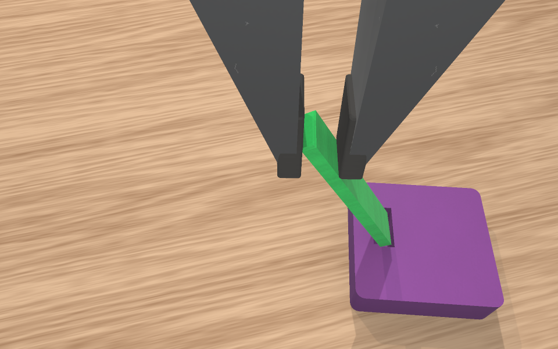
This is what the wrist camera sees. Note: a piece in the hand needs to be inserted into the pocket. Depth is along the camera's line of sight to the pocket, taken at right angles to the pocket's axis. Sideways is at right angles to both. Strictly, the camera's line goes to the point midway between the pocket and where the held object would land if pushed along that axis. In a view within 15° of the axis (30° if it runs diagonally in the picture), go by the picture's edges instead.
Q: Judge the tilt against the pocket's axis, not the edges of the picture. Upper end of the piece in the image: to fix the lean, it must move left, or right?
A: right

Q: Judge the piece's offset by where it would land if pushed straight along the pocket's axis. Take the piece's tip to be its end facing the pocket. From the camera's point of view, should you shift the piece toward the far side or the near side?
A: The far side

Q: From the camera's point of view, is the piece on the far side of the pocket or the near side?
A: The near side

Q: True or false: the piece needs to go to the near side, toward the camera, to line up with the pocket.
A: False

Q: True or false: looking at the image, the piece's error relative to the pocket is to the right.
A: True

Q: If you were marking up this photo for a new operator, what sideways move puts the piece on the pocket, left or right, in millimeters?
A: Left, 1.3 mm
